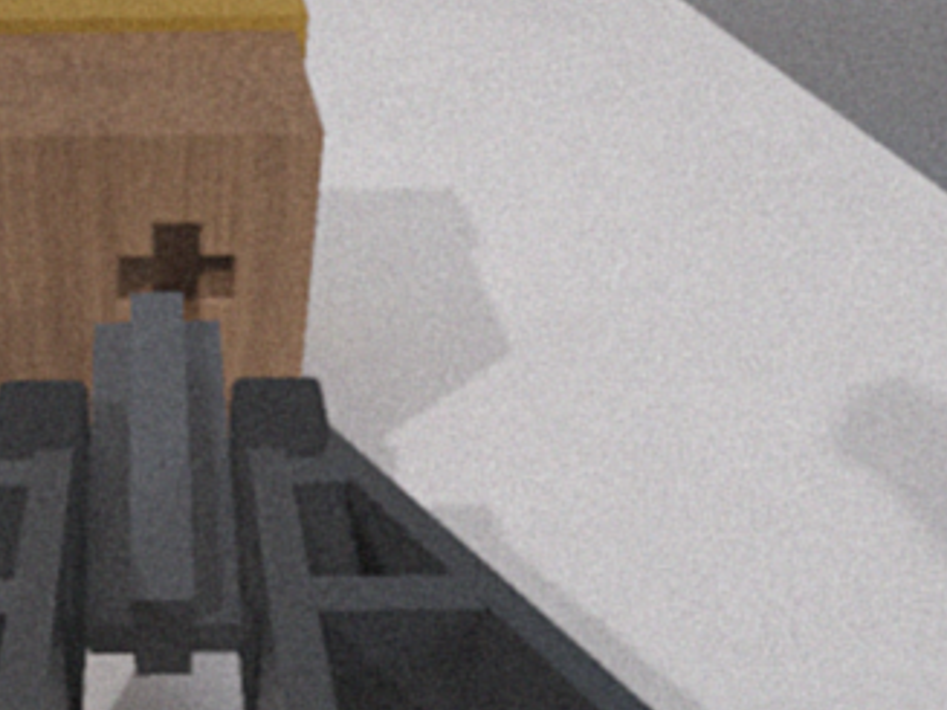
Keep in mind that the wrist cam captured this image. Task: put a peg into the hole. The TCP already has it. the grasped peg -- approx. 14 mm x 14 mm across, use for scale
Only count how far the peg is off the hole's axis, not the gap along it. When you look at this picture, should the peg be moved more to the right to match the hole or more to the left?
right
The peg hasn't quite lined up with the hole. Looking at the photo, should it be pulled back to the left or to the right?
It should be pulled back to the right.
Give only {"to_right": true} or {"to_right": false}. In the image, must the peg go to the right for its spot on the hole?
{"to_right": true}
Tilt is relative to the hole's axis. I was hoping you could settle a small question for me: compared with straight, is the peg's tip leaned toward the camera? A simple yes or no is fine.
Yes
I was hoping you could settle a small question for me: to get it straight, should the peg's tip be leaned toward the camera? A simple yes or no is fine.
No
